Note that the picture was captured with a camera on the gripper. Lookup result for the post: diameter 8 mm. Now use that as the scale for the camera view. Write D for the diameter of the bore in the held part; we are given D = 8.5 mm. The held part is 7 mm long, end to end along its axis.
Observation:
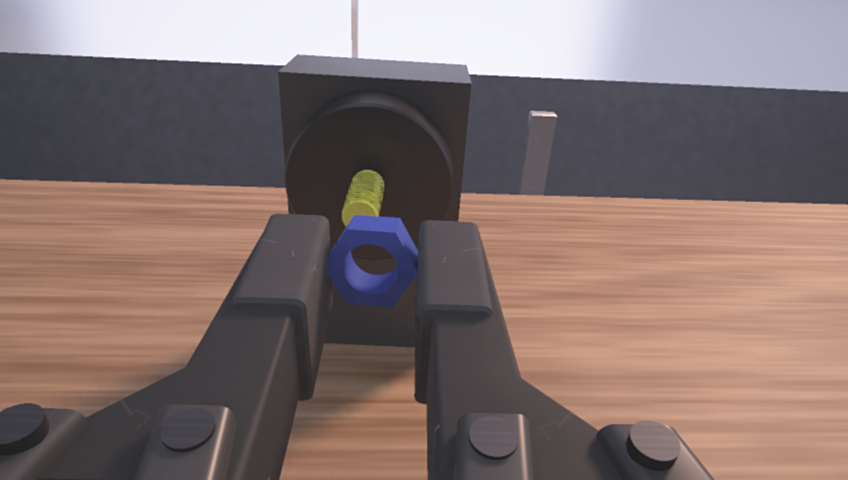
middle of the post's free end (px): (359,217)
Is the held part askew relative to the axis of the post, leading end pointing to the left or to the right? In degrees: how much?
right, 4°
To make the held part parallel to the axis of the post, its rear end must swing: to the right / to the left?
right
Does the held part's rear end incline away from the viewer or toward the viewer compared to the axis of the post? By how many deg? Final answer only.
toward, 6°
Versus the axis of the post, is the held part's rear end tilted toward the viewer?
yes
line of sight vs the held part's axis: 25°
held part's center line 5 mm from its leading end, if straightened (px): (373,267)
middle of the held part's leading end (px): (376,252)
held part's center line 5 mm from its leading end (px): (372,264)
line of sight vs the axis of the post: 27°
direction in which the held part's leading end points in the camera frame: [0.05, -0.39, 0.92]
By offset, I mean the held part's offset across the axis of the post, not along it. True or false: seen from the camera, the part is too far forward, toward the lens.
True
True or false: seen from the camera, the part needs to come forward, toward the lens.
False
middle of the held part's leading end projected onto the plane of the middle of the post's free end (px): (388,187)
